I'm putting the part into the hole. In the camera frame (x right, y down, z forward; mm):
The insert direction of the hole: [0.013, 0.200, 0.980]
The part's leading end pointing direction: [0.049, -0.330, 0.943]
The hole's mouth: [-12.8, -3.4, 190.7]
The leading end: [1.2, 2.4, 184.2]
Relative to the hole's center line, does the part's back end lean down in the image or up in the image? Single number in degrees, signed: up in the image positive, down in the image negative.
-31
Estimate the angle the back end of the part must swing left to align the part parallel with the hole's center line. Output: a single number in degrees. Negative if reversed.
-2
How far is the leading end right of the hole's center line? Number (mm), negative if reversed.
14.1
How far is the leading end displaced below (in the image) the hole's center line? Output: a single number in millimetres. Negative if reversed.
7.0
